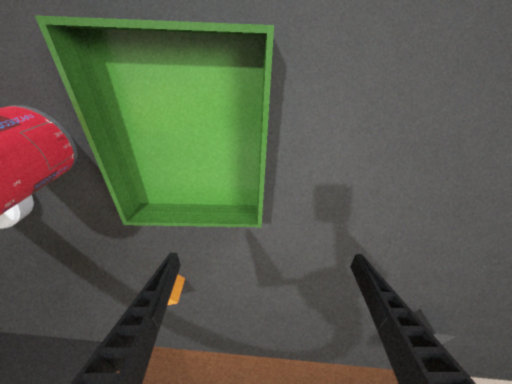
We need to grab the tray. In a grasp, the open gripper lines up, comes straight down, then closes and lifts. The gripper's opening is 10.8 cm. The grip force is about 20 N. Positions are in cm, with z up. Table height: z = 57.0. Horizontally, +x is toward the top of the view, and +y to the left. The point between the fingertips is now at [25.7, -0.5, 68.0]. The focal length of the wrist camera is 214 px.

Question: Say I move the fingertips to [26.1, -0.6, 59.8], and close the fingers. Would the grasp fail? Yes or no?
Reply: No

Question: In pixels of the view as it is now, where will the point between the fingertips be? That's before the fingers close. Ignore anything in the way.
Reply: [263, 184]

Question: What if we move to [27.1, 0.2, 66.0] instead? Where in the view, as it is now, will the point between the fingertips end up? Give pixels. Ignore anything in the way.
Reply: [256, 221]

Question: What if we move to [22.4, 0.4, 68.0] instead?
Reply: [253, 290]

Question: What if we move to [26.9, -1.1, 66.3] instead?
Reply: [276, 226]

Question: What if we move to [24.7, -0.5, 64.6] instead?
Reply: [264, 231]

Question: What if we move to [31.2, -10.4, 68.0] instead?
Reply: [475, 183]

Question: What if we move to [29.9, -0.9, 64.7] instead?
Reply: [273, 174]

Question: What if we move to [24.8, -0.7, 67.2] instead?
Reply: [269, 258]

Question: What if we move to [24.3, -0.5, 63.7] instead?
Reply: [263, 227]
